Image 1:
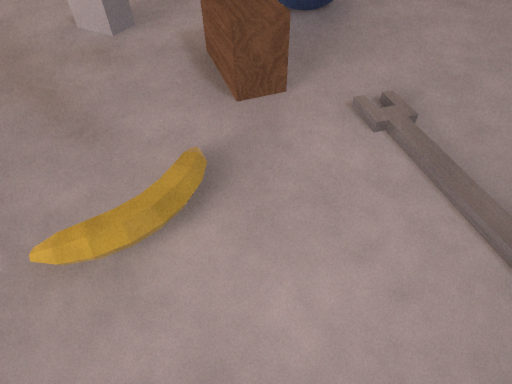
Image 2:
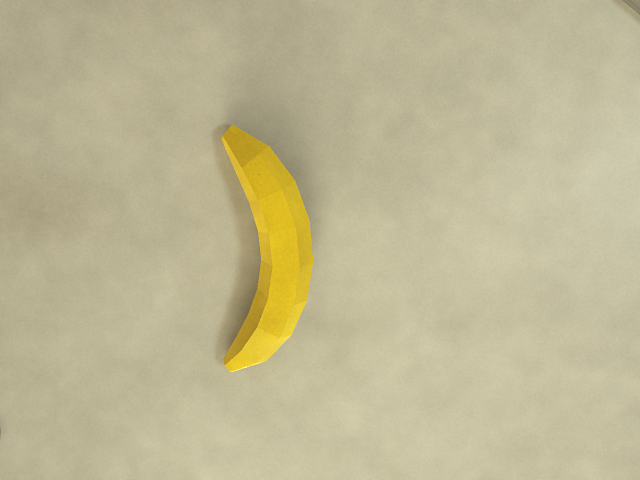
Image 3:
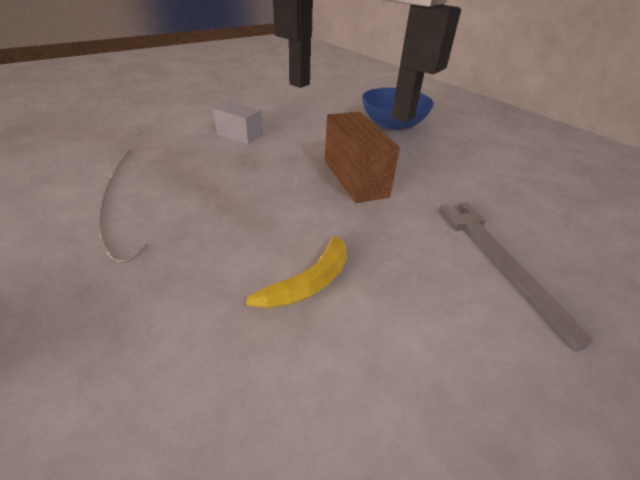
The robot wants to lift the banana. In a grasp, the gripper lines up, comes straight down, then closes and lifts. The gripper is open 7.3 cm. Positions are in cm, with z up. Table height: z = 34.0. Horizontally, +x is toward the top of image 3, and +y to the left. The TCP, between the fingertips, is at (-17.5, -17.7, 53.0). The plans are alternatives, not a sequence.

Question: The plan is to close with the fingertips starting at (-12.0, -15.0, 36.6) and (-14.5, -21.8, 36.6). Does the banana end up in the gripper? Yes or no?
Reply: No

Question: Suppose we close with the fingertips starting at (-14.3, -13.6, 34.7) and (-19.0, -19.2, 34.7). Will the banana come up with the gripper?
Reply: Yes.

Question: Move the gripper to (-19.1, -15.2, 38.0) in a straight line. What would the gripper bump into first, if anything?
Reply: Nothing

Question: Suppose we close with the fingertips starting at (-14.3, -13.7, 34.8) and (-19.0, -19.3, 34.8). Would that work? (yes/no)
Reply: yes

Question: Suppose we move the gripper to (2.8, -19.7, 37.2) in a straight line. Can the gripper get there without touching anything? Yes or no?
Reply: No

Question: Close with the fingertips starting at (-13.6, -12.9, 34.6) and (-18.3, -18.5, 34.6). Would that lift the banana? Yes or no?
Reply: Yes

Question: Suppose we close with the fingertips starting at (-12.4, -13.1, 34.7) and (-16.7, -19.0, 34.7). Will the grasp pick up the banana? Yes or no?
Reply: Yes

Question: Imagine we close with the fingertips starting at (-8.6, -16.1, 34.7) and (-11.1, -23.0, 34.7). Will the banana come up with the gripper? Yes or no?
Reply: No

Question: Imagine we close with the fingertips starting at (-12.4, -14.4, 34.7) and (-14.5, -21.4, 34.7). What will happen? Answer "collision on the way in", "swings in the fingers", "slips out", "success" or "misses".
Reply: success

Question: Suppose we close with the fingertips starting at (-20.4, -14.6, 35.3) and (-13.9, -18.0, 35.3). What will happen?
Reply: A finger hits the banana on the way in.

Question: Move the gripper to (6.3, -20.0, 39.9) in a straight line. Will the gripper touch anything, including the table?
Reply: Yes

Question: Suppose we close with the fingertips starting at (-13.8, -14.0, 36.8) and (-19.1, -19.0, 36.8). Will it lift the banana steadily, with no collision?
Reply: No.

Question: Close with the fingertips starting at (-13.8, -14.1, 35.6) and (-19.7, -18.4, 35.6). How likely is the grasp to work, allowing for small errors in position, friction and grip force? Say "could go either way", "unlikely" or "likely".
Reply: could go either way

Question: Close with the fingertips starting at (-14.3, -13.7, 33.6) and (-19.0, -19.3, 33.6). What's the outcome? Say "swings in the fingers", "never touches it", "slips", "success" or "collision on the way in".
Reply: collision on the way in

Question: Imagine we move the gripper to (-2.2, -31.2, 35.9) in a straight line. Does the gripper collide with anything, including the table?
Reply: Yes
